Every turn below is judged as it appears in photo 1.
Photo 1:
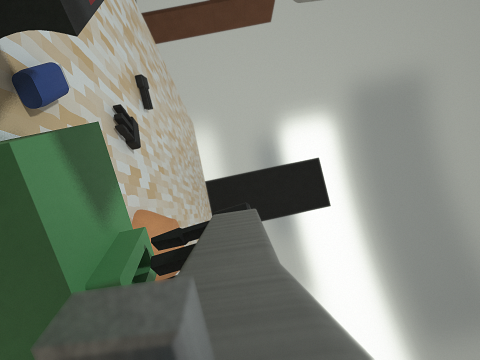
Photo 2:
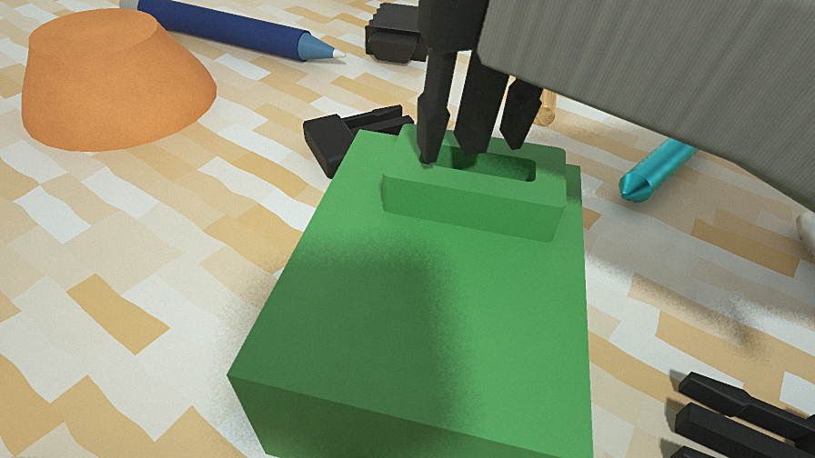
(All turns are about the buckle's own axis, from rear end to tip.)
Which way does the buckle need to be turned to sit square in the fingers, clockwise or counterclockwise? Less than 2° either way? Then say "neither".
Clockwise
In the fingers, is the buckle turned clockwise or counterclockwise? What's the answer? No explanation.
Counterclockwise
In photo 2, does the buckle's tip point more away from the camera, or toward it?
Away
